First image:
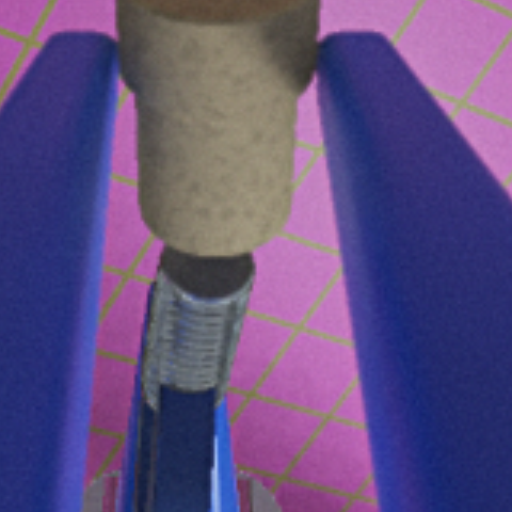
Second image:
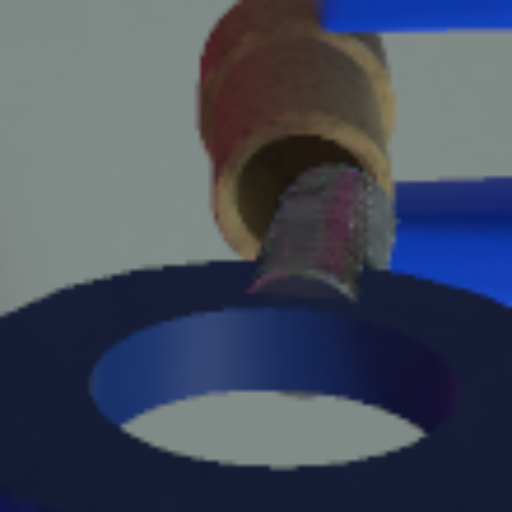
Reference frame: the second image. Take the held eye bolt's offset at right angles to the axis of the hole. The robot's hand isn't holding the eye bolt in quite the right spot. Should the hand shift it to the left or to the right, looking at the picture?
It should shift it to the left.

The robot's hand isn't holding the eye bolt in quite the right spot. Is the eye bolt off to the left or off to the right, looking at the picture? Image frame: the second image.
It's off to the right.

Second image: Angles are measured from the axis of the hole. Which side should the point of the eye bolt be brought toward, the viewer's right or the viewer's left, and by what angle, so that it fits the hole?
The viewer's left, 8°

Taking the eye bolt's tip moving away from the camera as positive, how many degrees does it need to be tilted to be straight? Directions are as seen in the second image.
-8°

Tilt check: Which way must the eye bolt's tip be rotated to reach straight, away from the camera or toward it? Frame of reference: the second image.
The tip must be rotated 8° toward the camera.

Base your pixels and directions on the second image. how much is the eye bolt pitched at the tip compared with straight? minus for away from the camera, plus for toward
-8°
